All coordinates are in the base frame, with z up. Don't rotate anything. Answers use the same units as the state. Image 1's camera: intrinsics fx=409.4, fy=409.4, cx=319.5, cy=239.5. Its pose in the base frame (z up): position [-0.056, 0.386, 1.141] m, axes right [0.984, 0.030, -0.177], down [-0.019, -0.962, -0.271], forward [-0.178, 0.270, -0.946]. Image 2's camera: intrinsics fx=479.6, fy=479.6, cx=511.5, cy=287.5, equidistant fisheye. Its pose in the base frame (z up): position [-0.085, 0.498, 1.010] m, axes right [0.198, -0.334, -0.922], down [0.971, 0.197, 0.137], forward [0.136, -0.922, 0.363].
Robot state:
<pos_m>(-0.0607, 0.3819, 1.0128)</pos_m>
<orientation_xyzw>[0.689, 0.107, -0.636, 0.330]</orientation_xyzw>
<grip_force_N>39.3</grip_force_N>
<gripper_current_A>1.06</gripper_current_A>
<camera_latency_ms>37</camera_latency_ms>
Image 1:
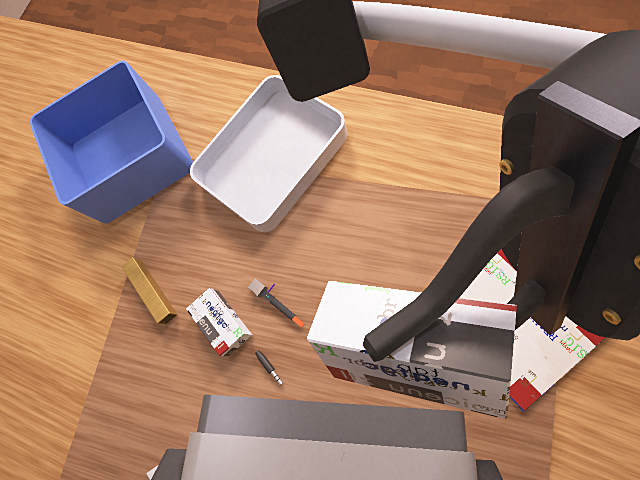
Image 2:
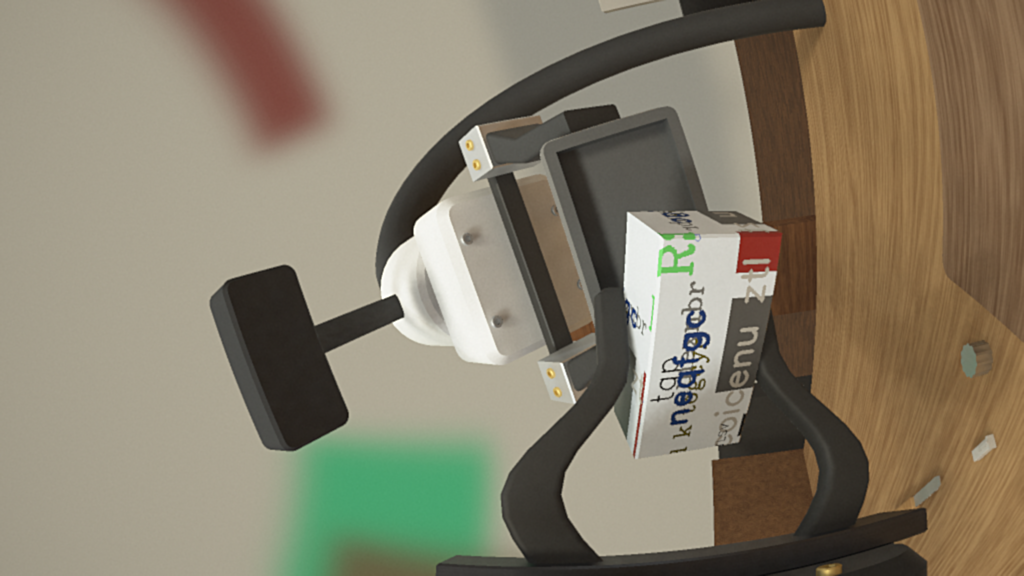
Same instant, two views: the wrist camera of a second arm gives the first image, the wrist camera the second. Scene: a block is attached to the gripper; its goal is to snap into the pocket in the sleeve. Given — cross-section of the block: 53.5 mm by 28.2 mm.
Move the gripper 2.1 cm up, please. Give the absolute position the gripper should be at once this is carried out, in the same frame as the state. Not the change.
(-0.0607, 0.3819, 1.0338)
